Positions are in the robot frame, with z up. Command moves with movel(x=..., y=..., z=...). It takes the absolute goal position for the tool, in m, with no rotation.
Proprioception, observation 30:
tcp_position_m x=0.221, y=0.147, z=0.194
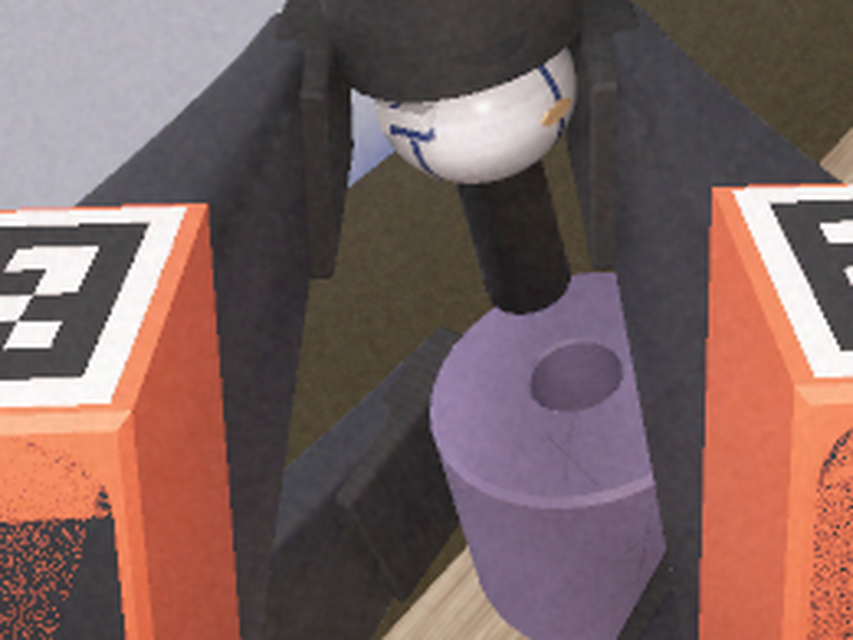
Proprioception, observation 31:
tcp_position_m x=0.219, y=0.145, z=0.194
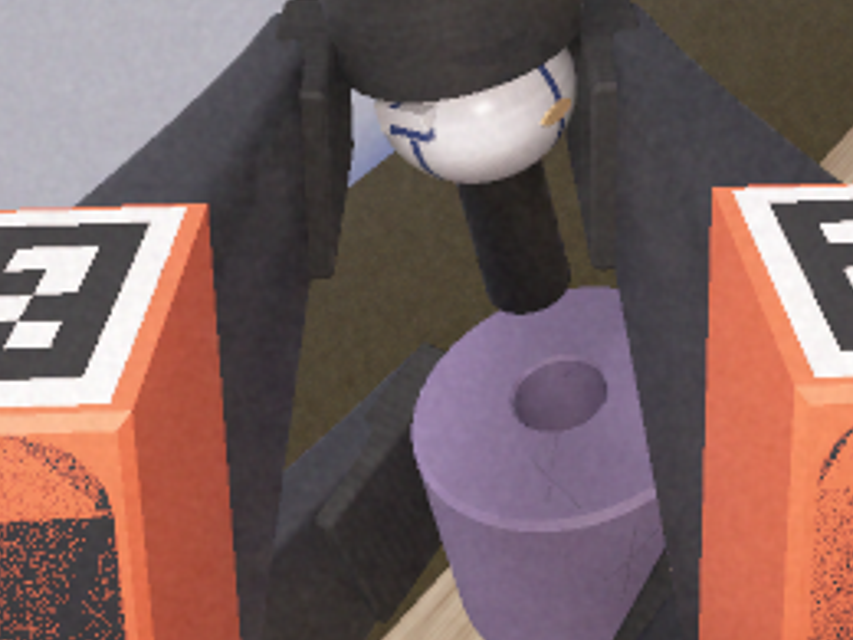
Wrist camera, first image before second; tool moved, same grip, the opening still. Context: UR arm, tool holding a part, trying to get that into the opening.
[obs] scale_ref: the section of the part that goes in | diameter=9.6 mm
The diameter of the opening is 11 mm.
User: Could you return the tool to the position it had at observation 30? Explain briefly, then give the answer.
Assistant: Now at x=0.219, y=0.145, z=0.194
Move by x=0.002, y=0.002, z=0.000
x: 0.219 + 0.002 = 0.221
y: 0.145 + 0.002 = 0.147
z: 0.194 + 0.000 = 0.194
Answer: movel(x=0.221, y=0.147, z=0.194)
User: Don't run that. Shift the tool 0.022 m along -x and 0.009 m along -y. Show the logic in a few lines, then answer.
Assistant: Now at x=0.219, y=0.145, z=0.194
Move by x=-0.022, y=-0.009, z=0.000
x: 0.219 - 0.022 = 0.197
y: 0.145 - 0.009 = 0.136
z: 0.194 + 0.000 = 0.194
Answer: movel(x=0.197, y=0.136, z=0.194)
